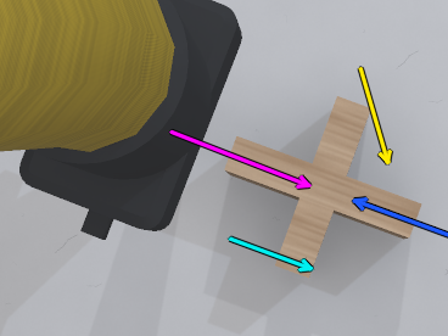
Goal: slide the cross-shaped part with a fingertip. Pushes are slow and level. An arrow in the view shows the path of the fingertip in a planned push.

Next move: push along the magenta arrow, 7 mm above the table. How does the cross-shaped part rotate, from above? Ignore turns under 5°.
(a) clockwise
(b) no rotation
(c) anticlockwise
b

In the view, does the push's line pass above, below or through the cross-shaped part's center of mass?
Through it

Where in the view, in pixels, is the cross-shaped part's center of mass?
[322, 189]

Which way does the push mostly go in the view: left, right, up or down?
right

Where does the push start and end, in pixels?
From [171, 132] to [308, 185]
